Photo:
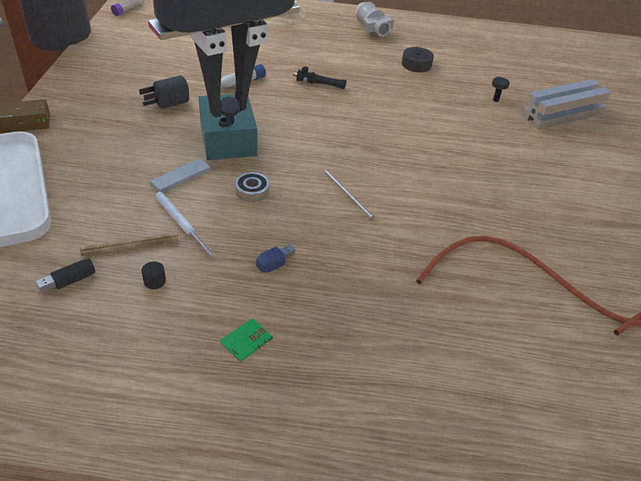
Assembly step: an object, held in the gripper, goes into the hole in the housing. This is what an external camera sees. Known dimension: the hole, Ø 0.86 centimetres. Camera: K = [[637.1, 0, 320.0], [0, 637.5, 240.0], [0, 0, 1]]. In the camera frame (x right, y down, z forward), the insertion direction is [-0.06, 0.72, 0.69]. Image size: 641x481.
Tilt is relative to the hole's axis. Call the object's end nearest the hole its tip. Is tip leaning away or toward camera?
away

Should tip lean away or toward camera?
toward

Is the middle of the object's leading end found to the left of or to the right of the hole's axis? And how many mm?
Right, 5 mm

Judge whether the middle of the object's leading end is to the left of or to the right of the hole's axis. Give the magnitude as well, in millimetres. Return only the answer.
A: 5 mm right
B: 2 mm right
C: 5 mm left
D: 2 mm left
A

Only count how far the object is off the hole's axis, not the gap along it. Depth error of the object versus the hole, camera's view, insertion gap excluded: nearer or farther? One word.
nearer

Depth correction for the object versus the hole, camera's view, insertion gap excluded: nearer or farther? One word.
farther
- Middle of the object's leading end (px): (230, 121)
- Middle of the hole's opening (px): (224, 120)
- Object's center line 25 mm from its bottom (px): (229, 105)
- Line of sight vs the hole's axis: 56 degrees
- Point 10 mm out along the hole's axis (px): (224, 111)
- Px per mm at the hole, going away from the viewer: 0.6
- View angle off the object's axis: 36 degrees
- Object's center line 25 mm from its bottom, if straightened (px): (229, 98)
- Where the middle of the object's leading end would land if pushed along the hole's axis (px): (230, 126)
